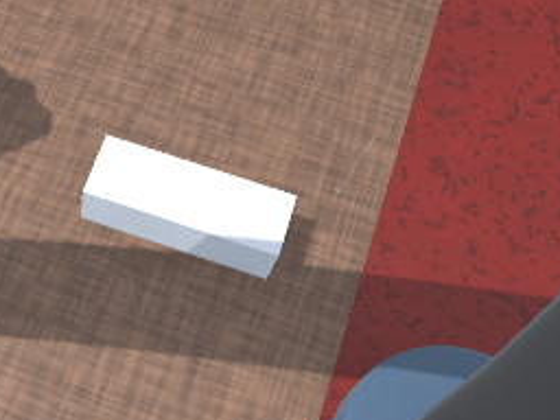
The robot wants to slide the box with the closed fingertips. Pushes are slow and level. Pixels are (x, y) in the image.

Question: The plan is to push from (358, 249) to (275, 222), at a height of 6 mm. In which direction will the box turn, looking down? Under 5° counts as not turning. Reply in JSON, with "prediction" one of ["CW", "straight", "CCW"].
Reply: {"prediction": "straight"}
